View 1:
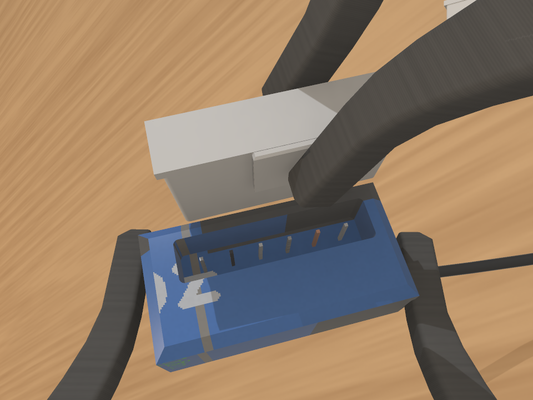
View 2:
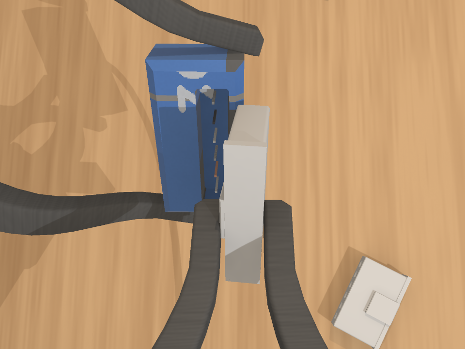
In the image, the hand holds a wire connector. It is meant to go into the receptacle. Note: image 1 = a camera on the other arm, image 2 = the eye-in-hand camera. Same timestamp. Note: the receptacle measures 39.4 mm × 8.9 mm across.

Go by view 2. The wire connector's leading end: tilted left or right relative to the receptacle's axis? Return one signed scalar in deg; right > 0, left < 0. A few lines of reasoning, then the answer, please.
Leading end at [251, 168]
20 mm back along its center line: [245, 211]
If it were straight, that would be at [252, 214]
The difference has a component of 7.5 px left
At about 4.1 px/mm, that's 7.5 / 4.1 = 1.8 mm
Its back end leans asin(1.8 / 20) = 5° that way, so its leading end points right
Final answer: 5

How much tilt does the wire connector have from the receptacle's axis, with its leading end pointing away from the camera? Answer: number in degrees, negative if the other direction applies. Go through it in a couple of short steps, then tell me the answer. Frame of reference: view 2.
Leading end at [251, 168]
20 mm back along its center line: [245, 211]
If it were straight, that would be at [252, 214]
The difference has a component of 1.9 px closer to the camera
At about 3.17 px/mm, that's 1.9 / 3.17 = 0.6 mm
Its back end leans asin(0.6 / 20) = 2° that way, so its leading end points farther from the camera
Final answer: 2

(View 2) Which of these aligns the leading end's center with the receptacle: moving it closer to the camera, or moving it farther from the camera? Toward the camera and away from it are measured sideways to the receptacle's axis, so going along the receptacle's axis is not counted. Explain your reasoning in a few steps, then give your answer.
View 2: leading end at [251, 168], receptacle at [214, 153]
View 1: leading end at [277, 180], receptacle at [275, 238]
Let g be the gap along the axis, d the offset away from view 2's camera, and s the offset to the right in view 2
s ≈ 11.0 mm
In view 2 it looks 2.9 mm out along the axis: 0.52 g + 0.85 d - 0.08 s = 2.9
In view 1 it looks -0.9 mm across the axis (right is positive): 0.95 d - 0.3 s = -0.9
Solving: g = 3.1 mm, d = 2.5 mm
Final answer: Closer

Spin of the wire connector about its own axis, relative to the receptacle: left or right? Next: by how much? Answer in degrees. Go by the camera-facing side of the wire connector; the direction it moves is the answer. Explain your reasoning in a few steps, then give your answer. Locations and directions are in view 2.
Across its leading end, its midline runs from [236, 167] to [266, 169]
Matched to the receptacle, that would run from [236, 167] to [266, 169]
So it's rolled about 0°
Final answer: 0 degrees
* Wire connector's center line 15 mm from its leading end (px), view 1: [279, 146]
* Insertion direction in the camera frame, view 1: [-0.02, 0.44, 0.90]
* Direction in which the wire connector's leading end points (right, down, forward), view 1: [-0.01, 0.35, 0.94]
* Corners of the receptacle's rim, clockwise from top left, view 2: [194, 88], [229, 88], [230, 206], [202, 206]
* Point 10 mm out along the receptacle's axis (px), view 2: [211, 172]
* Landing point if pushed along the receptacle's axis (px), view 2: [251, 163]
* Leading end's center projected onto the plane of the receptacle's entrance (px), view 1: [276, 187]
